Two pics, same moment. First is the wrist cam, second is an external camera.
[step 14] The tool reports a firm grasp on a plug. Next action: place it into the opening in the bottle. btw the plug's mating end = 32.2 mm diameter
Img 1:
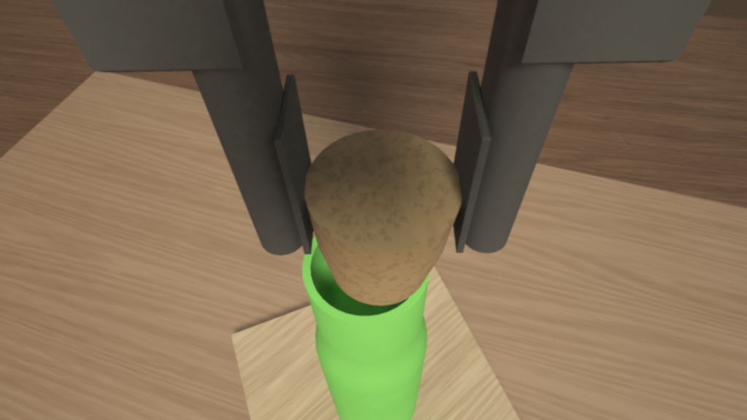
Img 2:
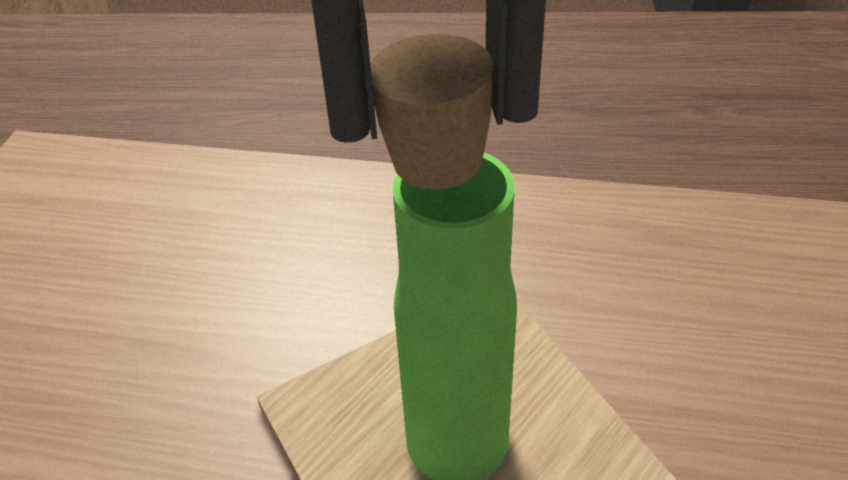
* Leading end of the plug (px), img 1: (379, 260)
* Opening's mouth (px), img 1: (366, 264)
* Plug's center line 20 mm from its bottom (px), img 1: (381, 217)
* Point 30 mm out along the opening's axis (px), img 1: (361, 200)
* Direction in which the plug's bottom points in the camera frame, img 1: [-0.01, 0.59, 0.80]
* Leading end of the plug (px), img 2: (437, 159)
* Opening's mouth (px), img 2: (453, 185)
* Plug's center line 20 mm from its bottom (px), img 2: (433, 104)
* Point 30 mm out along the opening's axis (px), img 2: (452, 104)
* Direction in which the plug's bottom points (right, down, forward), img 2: [0.07, 0.71, 0.70]
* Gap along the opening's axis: 8 mm
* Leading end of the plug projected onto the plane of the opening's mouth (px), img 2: (438, 179)
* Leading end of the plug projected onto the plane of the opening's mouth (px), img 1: (380, 274)
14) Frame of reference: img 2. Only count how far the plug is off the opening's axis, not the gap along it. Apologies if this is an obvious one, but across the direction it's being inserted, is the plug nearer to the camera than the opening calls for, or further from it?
further
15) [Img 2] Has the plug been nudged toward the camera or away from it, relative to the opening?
Away from it
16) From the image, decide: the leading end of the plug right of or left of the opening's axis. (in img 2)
Left
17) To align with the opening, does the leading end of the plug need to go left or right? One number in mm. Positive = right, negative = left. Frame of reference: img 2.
+4
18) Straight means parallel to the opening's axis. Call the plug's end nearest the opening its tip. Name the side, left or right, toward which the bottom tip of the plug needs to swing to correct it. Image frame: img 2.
left
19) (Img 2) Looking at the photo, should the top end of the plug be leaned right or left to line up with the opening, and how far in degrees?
Right, 2.2°
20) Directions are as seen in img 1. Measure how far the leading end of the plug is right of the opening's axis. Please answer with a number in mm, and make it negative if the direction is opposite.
+4
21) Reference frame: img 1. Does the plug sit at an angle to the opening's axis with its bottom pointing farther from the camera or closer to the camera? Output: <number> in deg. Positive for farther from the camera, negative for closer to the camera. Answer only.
+0.5
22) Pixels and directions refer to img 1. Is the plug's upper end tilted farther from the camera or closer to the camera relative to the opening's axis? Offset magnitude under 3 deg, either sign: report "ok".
ok
